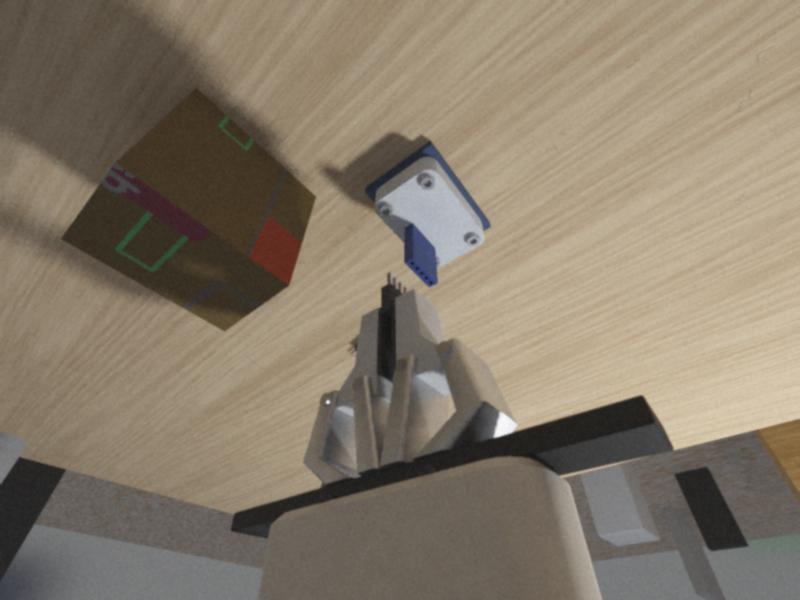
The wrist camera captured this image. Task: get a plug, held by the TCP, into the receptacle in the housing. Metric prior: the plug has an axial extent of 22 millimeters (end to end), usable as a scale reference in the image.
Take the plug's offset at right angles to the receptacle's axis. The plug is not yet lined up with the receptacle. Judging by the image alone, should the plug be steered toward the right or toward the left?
Toward the right

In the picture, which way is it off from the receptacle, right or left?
left

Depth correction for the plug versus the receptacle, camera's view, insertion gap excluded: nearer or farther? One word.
farther

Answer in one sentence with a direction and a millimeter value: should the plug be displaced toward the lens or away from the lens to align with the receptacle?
It should be displaced 2 mm away from the lens.
